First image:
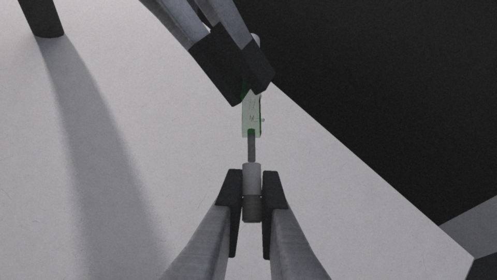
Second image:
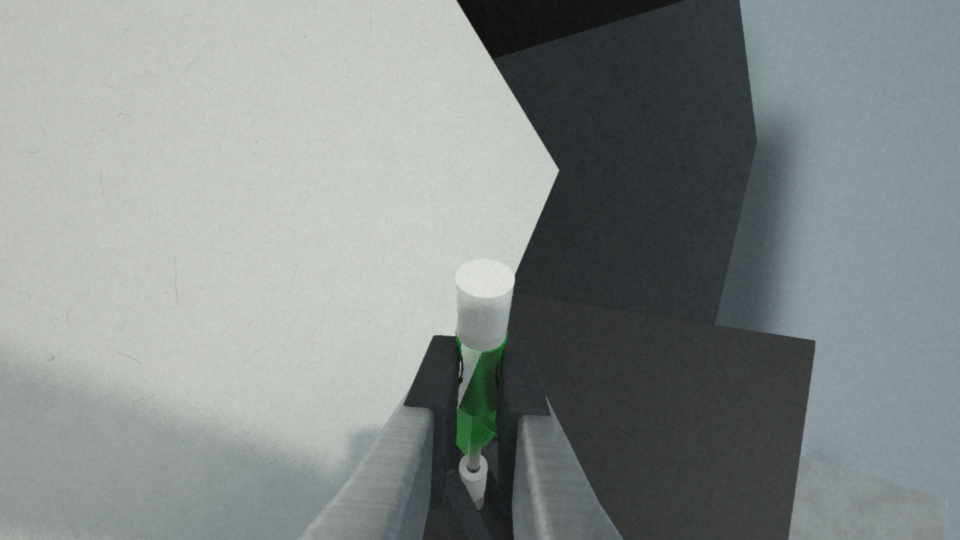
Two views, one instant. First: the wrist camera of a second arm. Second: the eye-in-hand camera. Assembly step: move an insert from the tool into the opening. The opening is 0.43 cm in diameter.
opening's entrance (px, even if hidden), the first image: (251, 164)
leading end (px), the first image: (251, 161)
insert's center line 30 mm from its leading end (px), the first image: (251, 106)
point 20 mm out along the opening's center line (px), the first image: (251, 126)
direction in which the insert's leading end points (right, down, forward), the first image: [0.00, 0.92, -0.38]
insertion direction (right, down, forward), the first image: [0.01, 0.93, -0.38]
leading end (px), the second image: (473, 463)
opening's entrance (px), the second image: (473, 466)
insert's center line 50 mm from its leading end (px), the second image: (480, 359)
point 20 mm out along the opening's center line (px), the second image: (475, 432)
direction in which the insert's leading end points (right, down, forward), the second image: [-0.04, 0.77, 0.64]
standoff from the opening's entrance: 2 mm
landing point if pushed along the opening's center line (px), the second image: (473, 466)
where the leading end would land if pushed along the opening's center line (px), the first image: (251, 164)
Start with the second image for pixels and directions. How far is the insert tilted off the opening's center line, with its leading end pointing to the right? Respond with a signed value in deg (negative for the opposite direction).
0.2
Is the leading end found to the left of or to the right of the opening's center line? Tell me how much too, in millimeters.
0 mm
